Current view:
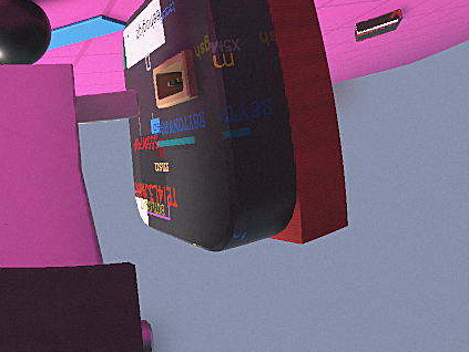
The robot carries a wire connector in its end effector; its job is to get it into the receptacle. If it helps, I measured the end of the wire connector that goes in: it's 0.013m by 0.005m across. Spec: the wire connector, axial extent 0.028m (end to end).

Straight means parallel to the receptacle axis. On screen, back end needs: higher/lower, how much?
Higher, 2°
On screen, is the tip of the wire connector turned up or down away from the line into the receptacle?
up
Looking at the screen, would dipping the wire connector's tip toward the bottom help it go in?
Yes
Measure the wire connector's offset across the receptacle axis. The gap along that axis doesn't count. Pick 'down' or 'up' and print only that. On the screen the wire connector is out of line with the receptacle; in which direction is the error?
down
